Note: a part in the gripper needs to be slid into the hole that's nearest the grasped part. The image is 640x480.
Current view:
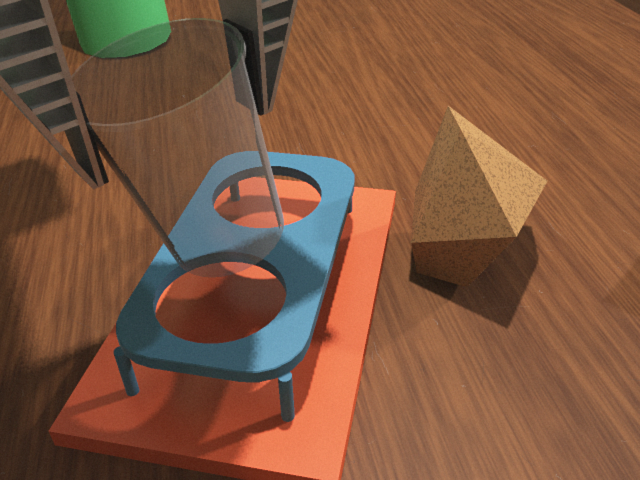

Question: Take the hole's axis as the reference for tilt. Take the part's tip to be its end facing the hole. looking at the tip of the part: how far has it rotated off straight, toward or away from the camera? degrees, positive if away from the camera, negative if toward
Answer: +5°

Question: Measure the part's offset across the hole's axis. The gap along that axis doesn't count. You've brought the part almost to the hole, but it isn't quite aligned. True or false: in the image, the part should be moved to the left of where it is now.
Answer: True

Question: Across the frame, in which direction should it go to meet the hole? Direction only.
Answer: left

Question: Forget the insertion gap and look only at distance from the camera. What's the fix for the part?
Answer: Move it toward the camera.

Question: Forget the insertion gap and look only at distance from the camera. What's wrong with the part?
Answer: Too far from the camera.

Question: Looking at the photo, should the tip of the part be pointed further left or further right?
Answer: It should be pointed further left.

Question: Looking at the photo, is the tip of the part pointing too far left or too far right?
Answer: It's pointing too far right.

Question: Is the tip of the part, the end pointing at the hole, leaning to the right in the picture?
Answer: Yes
